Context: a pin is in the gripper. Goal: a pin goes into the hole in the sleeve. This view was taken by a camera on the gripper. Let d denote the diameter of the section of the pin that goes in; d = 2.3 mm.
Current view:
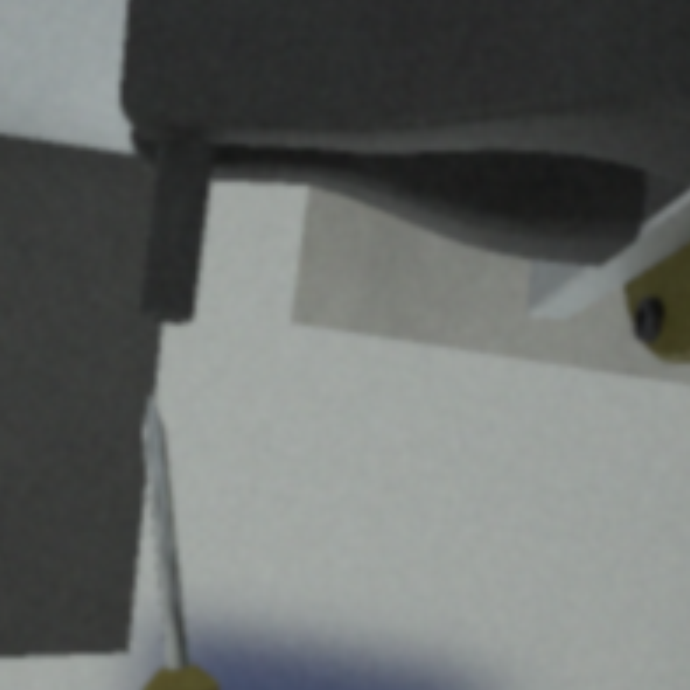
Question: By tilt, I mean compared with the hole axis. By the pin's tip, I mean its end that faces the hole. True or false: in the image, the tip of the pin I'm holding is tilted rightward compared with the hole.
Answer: False

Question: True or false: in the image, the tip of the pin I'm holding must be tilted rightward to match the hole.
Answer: True

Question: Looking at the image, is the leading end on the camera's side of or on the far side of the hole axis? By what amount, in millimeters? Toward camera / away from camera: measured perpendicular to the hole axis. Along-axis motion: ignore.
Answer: Far side, 1.6 mm

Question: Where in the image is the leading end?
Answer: (151, 396)

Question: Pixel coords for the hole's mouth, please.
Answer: (165, 319)

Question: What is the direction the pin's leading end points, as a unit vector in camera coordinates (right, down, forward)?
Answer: [-0.10, -0.99, 0.03]

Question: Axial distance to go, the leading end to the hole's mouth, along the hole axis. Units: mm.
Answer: 7.3 mm

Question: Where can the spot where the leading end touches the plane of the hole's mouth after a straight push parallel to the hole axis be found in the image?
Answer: (160, 322)
